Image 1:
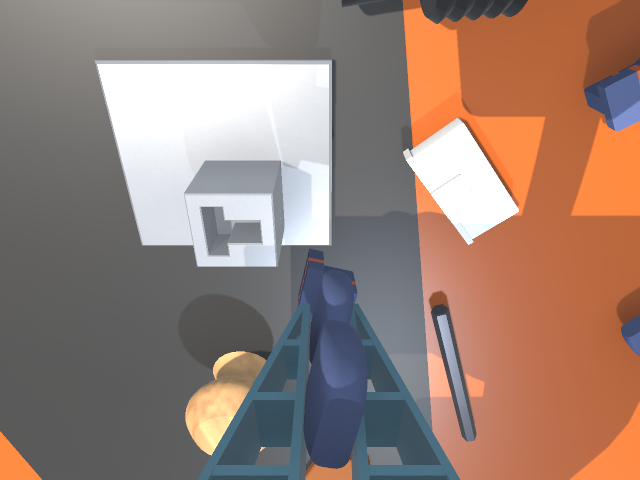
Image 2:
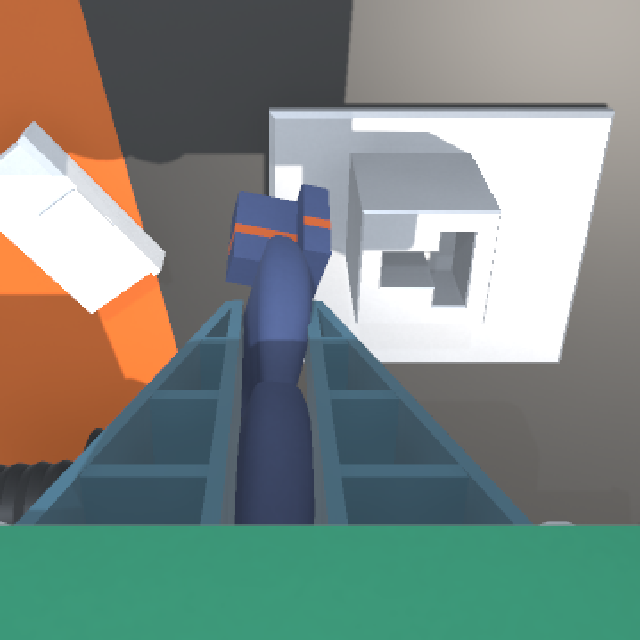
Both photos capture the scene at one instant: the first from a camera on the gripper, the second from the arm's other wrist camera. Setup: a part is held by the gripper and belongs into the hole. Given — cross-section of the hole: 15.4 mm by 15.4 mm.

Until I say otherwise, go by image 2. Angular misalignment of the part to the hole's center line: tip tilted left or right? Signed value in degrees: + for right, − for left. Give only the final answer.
+4.0

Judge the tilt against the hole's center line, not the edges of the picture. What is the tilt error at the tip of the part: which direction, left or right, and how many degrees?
Right, 4.0°

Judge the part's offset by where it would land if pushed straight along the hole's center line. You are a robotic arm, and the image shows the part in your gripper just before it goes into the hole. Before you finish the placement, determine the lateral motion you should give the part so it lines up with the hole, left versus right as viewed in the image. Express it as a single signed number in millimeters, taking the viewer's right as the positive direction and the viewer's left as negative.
+23.1 mm

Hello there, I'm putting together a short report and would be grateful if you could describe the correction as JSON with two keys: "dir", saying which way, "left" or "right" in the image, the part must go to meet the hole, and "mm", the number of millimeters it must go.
{"dir": "right", "mm": 23.1}

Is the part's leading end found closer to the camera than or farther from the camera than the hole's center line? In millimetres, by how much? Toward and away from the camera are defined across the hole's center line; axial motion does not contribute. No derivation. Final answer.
Closer, 17.8 mm

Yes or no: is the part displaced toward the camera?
Yes

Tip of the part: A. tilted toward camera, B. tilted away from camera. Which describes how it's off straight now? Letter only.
A

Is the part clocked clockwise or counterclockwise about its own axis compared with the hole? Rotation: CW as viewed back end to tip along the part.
Clockwise

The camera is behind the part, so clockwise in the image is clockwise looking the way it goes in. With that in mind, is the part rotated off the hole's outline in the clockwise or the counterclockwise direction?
It's rotated off in the clockwise direction.

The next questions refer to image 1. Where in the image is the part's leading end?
[327, 274]

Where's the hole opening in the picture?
[232, 232]

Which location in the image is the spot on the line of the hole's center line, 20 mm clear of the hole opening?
[217, 275]

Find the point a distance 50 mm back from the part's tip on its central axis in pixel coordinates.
[333, 382]

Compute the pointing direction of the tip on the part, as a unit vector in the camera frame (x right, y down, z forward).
[-0.03, -0.31, 0.95]

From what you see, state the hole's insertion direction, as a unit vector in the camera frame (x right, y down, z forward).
[0.00, -0.52, 0.86]

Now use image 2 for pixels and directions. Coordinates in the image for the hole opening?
[426, 270]

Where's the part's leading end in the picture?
[276, 210]

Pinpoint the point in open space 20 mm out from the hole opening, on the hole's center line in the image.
[448, 341]

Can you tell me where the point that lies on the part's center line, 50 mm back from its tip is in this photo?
[266, 491]

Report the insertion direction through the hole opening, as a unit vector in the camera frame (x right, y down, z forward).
[0.00, -0.49, 0.87]

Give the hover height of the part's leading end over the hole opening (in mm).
1.8 mm

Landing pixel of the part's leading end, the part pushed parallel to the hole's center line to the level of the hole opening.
[276, 205]

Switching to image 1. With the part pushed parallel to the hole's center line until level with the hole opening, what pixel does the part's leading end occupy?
[327, 271]

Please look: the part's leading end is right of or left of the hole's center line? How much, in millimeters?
Right, 28.1 mm

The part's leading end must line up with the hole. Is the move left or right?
Left
